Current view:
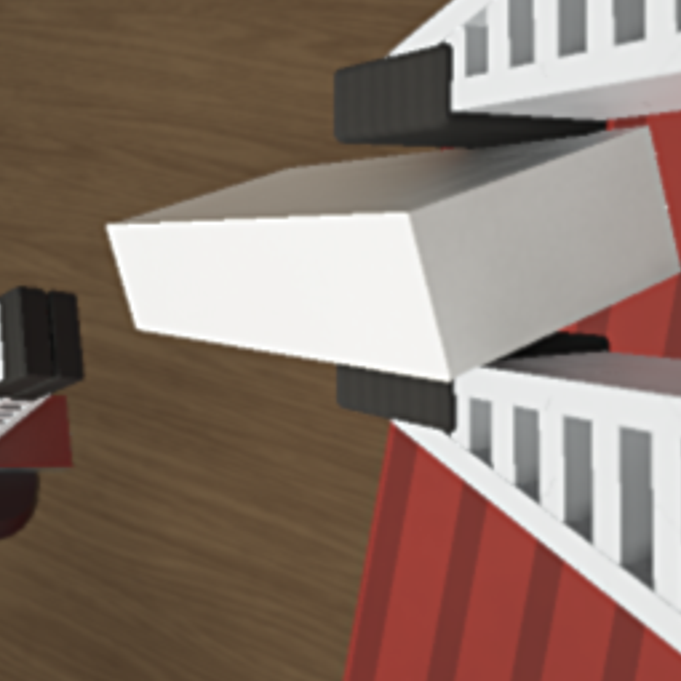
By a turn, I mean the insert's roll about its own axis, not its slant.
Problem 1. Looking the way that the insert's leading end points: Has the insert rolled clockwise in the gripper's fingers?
no

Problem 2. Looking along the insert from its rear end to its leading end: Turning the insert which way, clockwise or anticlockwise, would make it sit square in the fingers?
clockwise
